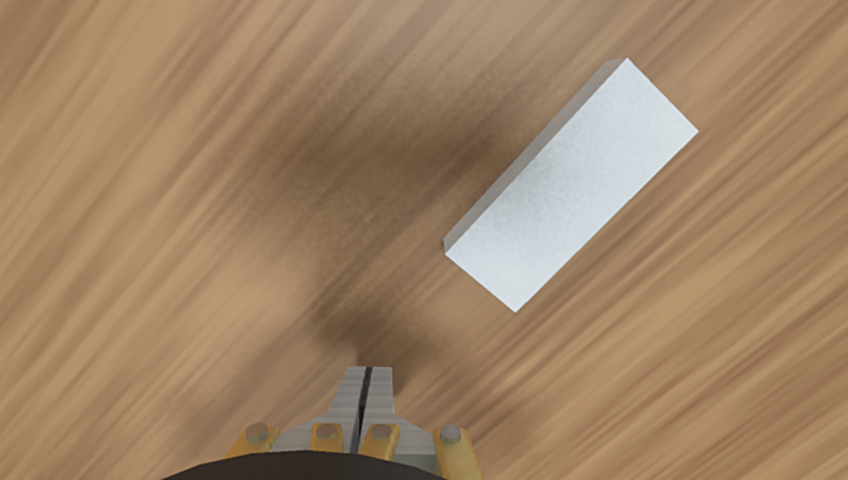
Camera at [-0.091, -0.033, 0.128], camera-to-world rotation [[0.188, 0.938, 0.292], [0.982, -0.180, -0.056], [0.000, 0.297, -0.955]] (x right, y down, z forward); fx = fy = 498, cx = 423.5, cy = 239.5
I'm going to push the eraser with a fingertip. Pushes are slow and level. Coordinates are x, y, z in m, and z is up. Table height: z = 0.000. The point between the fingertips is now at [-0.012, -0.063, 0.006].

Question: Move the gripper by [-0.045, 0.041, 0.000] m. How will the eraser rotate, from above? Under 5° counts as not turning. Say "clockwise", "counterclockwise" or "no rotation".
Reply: clockwise
